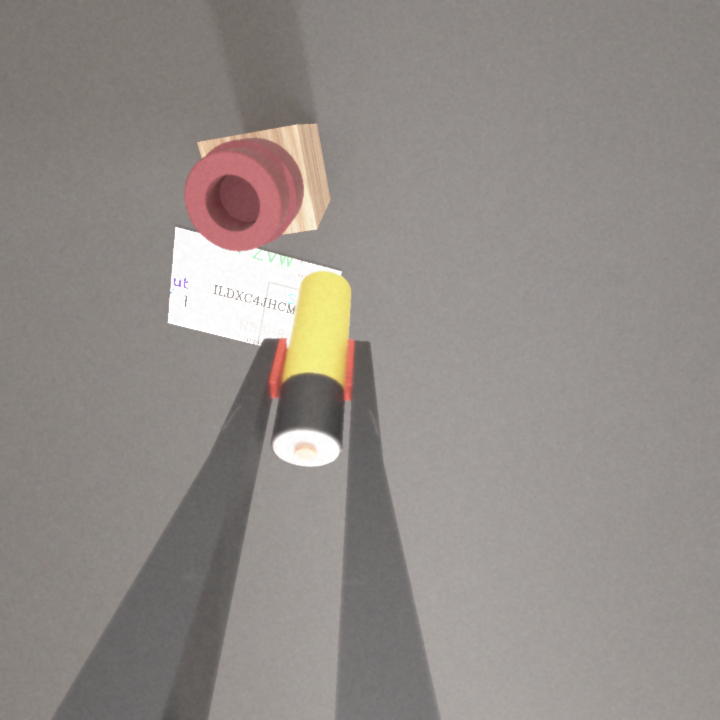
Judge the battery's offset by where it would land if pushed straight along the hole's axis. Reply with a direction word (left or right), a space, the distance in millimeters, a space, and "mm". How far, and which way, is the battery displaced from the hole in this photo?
right 25.3 mm
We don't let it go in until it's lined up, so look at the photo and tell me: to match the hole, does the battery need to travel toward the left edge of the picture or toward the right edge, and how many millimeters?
Toward the left edge, 25.3 mm
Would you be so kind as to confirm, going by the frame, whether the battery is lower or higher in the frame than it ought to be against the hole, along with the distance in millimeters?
Lower, 21.2 mm
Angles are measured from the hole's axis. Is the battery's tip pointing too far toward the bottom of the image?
No
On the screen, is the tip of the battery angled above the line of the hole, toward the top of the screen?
Yes
